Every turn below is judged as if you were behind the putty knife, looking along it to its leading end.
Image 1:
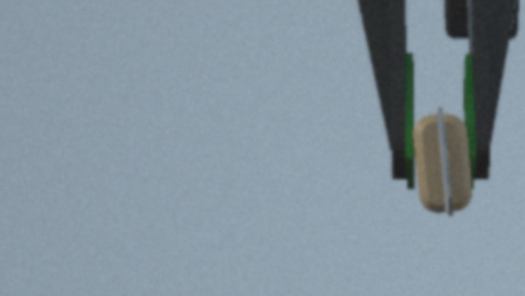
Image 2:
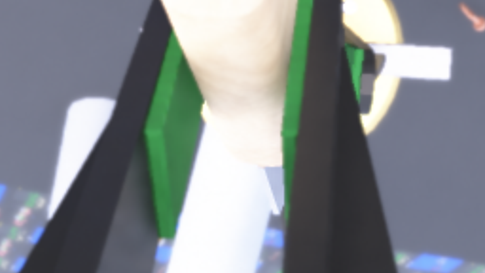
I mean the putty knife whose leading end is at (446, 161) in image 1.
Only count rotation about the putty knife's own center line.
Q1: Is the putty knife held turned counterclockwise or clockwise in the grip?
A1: Clockwise
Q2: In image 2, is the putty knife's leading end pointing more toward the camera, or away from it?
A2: Away
